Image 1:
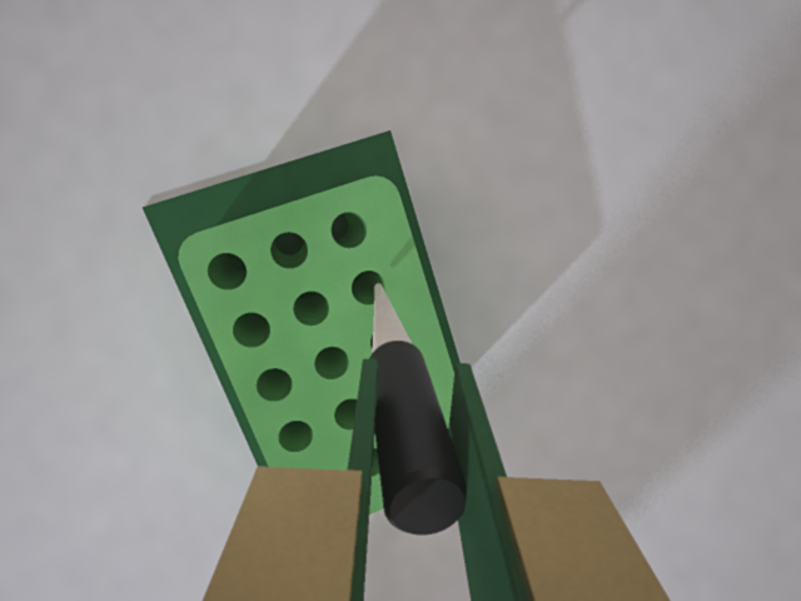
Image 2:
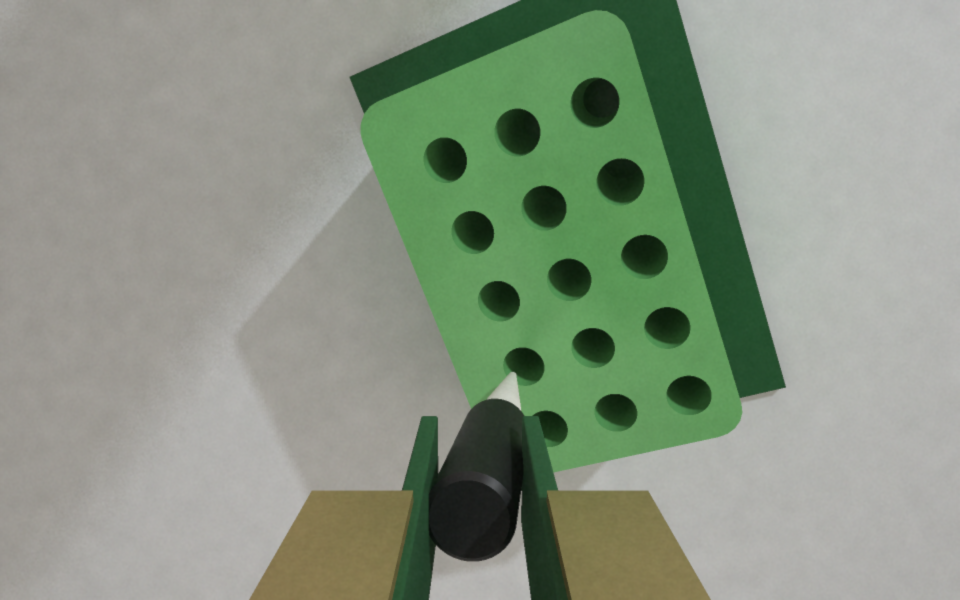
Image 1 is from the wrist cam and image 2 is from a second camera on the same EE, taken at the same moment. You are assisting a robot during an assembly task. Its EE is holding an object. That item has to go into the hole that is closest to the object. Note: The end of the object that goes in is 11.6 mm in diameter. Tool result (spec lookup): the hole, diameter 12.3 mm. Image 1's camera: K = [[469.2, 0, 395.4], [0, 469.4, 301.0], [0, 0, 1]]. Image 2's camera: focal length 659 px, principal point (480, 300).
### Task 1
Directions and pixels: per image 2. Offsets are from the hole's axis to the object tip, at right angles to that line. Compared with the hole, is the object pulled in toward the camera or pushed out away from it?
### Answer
Pushed out
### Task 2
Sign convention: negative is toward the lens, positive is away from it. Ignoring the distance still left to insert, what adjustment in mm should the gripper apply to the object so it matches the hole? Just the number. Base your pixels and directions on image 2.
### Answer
-2.0
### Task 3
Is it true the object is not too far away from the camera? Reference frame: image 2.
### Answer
No
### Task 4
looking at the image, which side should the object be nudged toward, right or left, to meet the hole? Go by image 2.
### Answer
right
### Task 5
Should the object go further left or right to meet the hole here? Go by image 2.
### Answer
right
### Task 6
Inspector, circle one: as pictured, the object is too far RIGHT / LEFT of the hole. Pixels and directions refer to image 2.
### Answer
Left
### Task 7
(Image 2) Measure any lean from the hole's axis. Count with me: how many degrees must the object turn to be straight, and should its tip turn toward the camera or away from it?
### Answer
13.3 degrees, toward the camera.
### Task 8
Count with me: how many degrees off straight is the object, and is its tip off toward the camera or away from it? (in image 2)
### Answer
13.3 degrees, away from the camera.
